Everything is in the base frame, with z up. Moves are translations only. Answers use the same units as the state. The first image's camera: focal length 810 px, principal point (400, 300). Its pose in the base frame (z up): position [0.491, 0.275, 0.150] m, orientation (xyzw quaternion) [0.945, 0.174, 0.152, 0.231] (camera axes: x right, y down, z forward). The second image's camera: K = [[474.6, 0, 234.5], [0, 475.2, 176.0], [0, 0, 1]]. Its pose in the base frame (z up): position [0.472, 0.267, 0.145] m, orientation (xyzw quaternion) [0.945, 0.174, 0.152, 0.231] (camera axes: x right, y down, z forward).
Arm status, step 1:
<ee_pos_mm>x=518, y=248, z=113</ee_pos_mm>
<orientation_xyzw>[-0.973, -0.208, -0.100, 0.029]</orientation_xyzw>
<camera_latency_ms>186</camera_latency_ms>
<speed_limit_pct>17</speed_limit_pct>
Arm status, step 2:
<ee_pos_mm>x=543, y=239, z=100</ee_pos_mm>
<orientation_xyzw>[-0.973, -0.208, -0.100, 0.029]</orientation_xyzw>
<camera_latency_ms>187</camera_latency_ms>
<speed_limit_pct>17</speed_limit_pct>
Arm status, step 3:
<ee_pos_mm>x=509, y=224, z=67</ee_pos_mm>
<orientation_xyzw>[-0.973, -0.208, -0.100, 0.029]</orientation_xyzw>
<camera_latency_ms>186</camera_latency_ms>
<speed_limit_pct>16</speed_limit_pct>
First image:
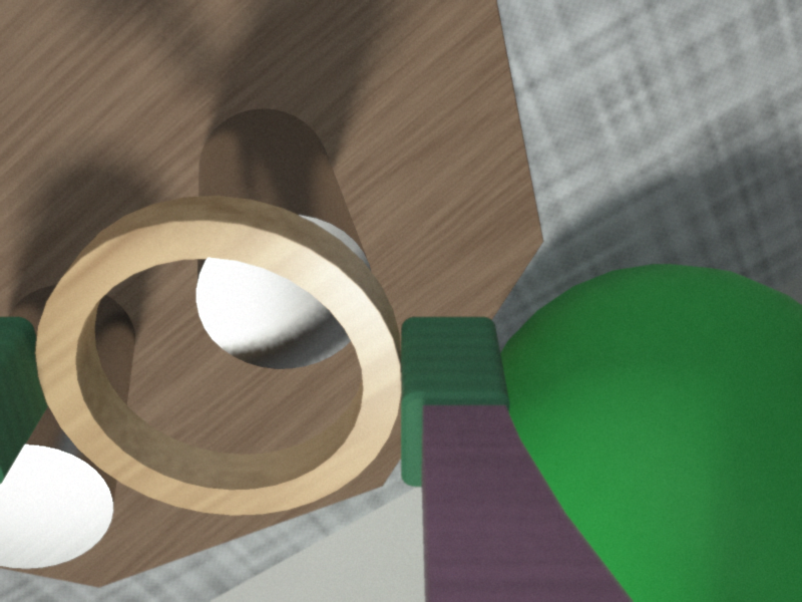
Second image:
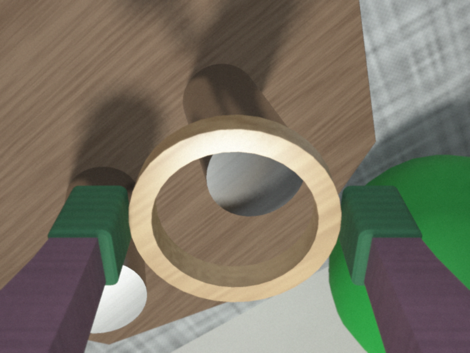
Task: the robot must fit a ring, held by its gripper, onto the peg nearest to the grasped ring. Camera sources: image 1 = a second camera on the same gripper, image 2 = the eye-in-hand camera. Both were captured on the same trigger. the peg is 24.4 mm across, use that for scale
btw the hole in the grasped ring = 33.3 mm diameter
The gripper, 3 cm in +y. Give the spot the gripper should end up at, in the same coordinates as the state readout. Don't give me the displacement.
x=509, y=254, z=67
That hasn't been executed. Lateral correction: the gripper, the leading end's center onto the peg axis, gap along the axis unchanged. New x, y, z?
x=516, y=227, z=67
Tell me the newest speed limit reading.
16%
